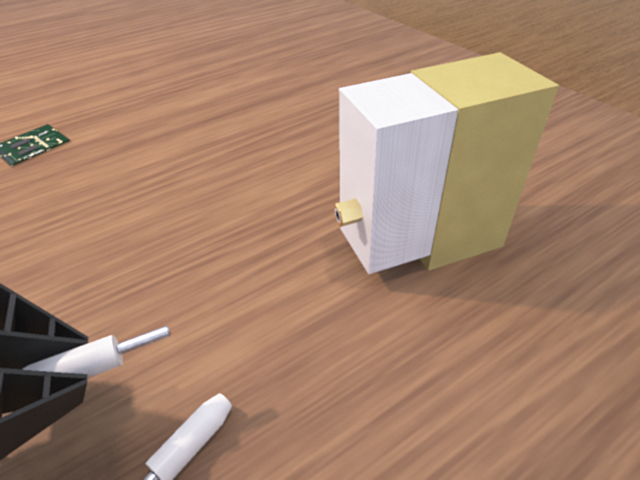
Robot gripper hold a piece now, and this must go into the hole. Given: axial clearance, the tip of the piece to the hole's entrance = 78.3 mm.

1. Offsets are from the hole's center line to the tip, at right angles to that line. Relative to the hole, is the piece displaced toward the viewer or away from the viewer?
Toward the viewer
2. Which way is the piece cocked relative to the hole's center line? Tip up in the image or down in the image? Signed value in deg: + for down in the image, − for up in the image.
-3
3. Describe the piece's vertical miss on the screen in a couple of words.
Too far down
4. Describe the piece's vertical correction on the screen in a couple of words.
Move it up
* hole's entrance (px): [337, 215]
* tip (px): [169, 330]
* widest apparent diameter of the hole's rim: 10 px
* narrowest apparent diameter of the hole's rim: 3 px
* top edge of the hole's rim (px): [336, 210]
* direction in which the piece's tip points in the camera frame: [0.91, -0.32, 0.27]
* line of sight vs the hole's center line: 74 deg
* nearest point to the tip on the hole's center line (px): [159, 265]
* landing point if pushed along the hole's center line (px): [370, 267]
